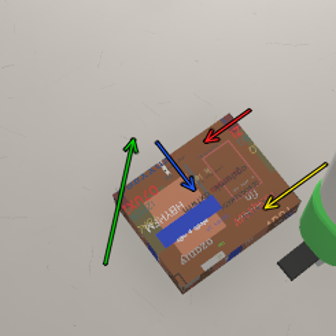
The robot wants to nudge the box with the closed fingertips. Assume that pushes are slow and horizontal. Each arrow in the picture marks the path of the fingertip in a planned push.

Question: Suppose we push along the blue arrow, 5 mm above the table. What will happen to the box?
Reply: It slides along with almost no turn.
